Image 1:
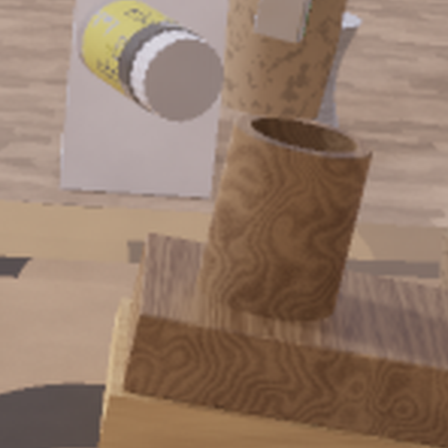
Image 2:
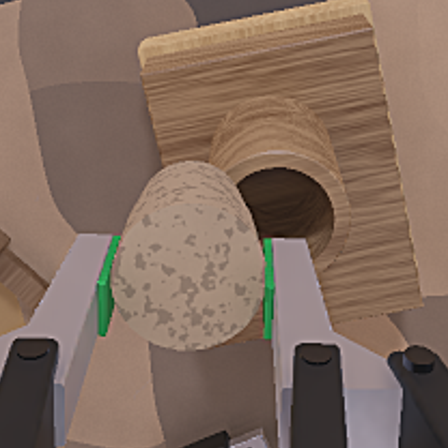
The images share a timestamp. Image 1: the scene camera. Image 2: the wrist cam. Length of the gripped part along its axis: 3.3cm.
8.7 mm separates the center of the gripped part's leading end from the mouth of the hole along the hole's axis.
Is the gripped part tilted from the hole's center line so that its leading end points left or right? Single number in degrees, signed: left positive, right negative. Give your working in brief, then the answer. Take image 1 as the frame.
Leading end at [270, 109]
10 mm back along its center line: [276, 68]
If it were straight, that would be at [279, 69]
The difference has a component of 3.2 px left
At about 4.24 px/mm, that's 3.2 / 4.24 = 0.8 mm
Its back end leans asin(0.8 / 10) = 5° that way, so its leading end points right
So: -5

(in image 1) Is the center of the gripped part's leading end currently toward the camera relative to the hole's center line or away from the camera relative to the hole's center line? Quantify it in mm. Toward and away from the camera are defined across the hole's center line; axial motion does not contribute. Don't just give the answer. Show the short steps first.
Image 1: leading end at [270, 109], hole at [304, 135]
Image 2: leading end at [190, 209], hole at [277, 220]
Let g be the gap along the axis, d the offset away from image 1's camera, and s the offset to the right in image 1
s ≈ -9.5 mm
In image 1 it looks 4.1 mm out along the axis: 0.97 g + 0.24 d = 4.1
In image 2 it looks -18.9 mm across the axis (right is positive): 1.0 d + 0.03 s = -18.9
Solving: g = 8.8 mm, d = -18.6 mm
So: Toward, 18.6 mm

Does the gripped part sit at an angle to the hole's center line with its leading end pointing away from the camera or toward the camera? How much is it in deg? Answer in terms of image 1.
Toward, 4 deg

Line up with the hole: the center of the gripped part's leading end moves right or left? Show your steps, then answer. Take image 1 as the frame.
Leading end at [270, 109], hole at [304, 135]
Gap along the axis ≈ 8.7 mm
Pushed straight in, it lands at [262, 144]
Its miss has a component of 39.2 px left
Scale that way ≈ 4.15 px/mm
Offset = 39.2 / 4.15 = 9.4 mm
So: Right
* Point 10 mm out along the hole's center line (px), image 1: [313, 96]
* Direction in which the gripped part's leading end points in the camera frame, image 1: [-0.17, 0.98, 0.08]
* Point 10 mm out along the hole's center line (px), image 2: [279, 241]
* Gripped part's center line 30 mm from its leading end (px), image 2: [189, 269]
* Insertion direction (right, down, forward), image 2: [-0.02, -0.21, 0.98]
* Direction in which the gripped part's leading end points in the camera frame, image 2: [-0.07, -0.13, 0.99]
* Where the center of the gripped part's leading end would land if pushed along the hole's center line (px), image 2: [193, 193]

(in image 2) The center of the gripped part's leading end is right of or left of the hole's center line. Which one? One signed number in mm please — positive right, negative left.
-19.8

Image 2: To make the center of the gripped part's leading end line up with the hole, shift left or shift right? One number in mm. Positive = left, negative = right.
-19.8
